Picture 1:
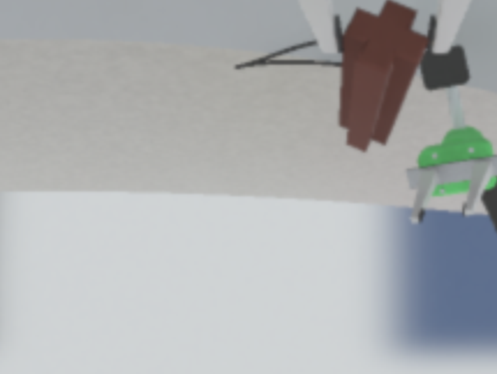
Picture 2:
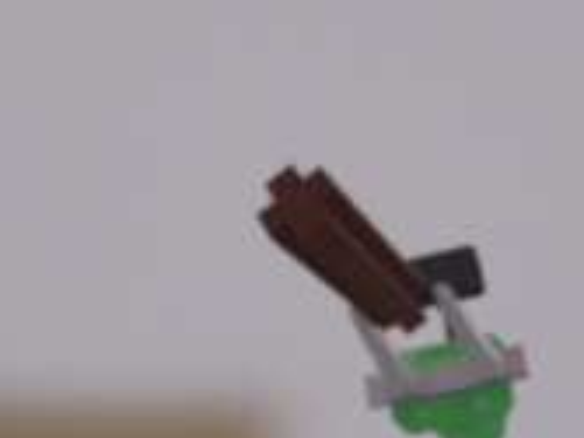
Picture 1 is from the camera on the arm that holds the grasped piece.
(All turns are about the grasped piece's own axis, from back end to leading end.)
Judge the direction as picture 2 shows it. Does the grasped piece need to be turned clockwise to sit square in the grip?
yes

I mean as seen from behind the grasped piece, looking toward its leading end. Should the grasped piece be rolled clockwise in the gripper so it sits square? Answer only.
no

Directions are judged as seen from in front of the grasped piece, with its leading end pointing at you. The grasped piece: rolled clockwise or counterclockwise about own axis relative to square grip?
counterclockwise

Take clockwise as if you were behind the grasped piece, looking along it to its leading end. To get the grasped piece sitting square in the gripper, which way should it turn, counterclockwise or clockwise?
counterclockwise
